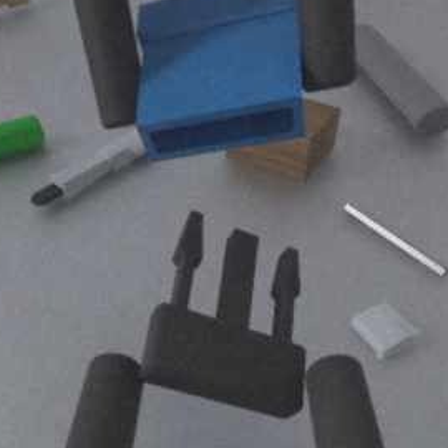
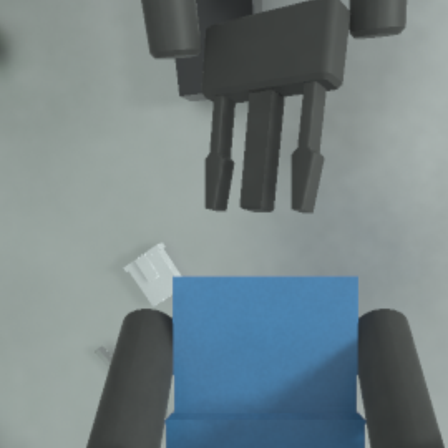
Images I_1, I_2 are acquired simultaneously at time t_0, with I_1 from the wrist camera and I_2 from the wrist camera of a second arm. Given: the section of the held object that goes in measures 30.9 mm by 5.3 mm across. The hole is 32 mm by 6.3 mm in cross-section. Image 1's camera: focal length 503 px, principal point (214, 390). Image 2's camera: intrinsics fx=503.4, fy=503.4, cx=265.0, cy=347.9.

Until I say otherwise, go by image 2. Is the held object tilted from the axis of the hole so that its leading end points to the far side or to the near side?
Far side

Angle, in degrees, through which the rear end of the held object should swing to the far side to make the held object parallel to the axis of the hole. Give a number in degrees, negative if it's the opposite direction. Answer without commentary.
3

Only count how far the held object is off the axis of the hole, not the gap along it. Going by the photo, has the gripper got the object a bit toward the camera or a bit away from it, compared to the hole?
A bit away from the camera, 16.2 mm.

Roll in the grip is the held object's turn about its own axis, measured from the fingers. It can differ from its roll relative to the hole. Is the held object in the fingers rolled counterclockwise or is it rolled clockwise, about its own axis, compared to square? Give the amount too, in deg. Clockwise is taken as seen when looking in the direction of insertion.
23° clockwise

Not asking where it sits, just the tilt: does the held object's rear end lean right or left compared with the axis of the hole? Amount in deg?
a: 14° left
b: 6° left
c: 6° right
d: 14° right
c

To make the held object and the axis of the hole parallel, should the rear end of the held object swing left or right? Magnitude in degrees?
6° left

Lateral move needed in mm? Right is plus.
1.9 mm

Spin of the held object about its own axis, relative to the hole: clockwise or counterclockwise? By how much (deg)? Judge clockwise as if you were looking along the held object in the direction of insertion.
34° clockwise

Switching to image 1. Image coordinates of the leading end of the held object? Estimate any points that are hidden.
(242, 237)

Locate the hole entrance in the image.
(221, 131)

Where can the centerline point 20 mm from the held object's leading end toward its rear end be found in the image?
(233, 308)

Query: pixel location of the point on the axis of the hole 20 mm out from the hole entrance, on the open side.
(220, 203)

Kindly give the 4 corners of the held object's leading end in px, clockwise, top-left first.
(191, 209), (299, 250), (288, 262), (184, 223)

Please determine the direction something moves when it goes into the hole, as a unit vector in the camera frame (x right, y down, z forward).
[0.02, -0.93, 0.36]

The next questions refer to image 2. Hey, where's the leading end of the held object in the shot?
(256, 210)

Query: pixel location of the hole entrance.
(265, 277)

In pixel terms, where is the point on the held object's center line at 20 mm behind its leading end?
(264, 120)

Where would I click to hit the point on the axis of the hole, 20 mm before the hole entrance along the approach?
(265, 177)

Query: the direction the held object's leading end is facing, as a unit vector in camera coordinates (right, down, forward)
[-0.10, 0.98, 0.14]

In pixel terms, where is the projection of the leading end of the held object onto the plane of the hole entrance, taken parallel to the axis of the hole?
(256, 281)

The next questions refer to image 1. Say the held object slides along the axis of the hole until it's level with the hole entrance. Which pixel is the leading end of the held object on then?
(242, 183)

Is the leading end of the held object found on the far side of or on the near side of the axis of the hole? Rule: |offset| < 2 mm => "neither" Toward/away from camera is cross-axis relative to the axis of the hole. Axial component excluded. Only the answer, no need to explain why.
Far side

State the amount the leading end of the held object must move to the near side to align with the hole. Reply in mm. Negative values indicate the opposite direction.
15.5
